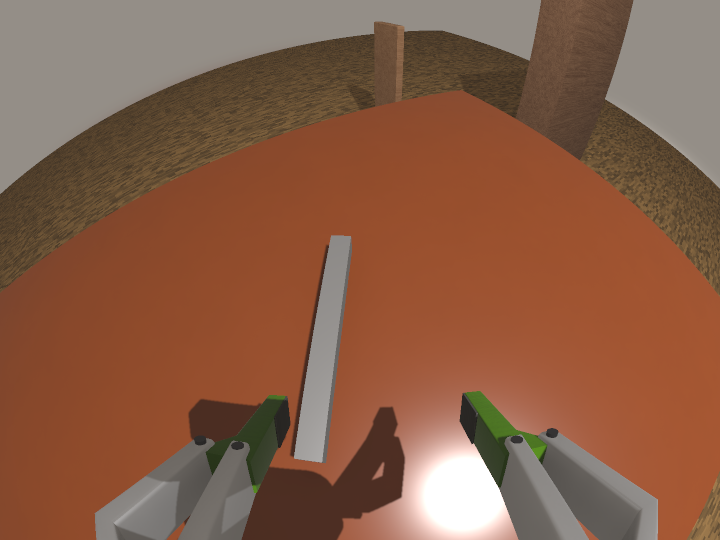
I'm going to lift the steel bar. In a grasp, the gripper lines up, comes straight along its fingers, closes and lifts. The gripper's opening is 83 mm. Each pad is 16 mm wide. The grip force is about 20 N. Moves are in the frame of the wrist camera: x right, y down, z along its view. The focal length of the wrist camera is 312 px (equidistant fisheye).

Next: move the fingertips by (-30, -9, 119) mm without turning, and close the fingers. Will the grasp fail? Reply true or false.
false

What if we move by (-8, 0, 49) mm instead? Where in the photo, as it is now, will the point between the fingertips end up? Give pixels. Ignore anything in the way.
(359, 378)

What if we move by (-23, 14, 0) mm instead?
(327, 436)

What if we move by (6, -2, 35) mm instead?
(383, 383)

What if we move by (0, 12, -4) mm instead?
(375, 438)

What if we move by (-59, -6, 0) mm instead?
(252, 396)

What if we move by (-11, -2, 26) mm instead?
(353, 388)

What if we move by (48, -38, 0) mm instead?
(478, 331)

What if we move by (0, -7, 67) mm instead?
(370, 359)
